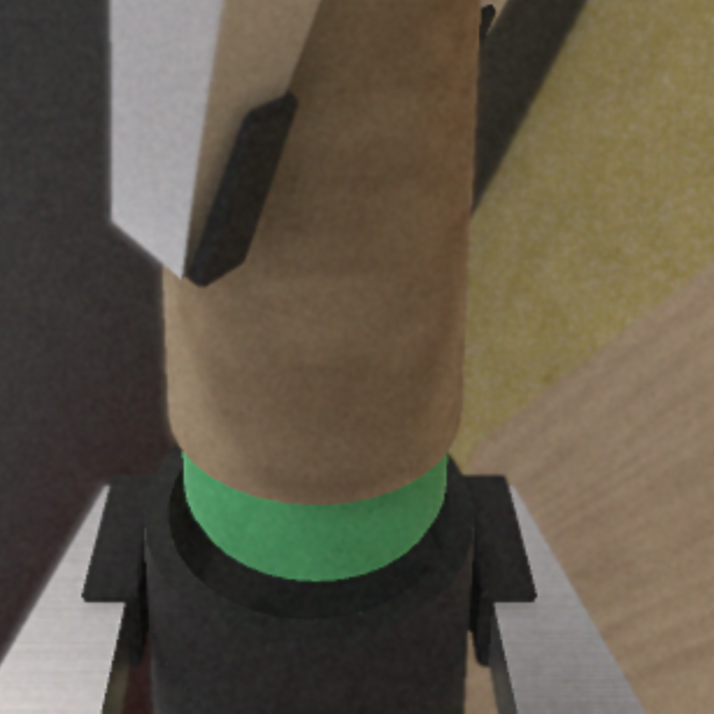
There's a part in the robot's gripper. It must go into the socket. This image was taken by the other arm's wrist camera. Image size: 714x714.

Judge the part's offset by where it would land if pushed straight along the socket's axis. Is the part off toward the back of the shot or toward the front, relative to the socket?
Toward the front
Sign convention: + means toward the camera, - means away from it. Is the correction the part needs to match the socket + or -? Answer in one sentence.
The correction is -.
